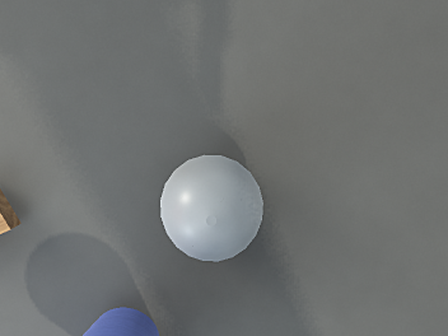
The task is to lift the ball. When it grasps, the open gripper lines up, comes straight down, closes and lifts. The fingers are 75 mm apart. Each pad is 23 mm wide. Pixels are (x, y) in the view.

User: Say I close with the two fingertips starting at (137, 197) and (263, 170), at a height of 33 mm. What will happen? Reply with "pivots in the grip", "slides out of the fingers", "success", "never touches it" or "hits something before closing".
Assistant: success
